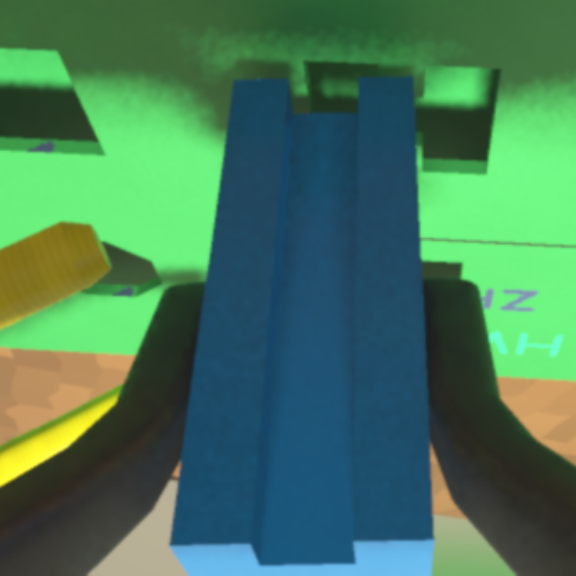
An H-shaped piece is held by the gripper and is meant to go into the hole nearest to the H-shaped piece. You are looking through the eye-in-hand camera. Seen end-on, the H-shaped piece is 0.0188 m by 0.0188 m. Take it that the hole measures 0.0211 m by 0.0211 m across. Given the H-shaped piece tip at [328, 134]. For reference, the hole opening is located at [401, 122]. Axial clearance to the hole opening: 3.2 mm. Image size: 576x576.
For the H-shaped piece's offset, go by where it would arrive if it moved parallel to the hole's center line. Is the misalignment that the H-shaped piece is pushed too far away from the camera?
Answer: No
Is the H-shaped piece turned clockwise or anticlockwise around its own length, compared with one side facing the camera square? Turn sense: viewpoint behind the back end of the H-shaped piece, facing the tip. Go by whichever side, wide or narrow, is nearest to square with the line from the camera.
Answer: Anticlockwise
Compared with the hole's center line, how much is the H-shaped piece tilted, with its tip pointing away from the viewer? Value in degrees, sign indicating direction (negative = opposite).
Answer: 5
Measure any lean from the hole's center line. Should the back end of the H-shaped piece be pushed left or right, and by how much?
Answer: Left, 4°
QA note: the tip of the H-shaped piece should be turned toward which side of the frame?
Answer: Right
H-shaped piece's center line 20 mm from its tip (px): [322, 295]
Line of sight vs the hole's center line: 55°
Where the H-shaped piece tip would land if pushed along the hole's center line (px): [331, 111]
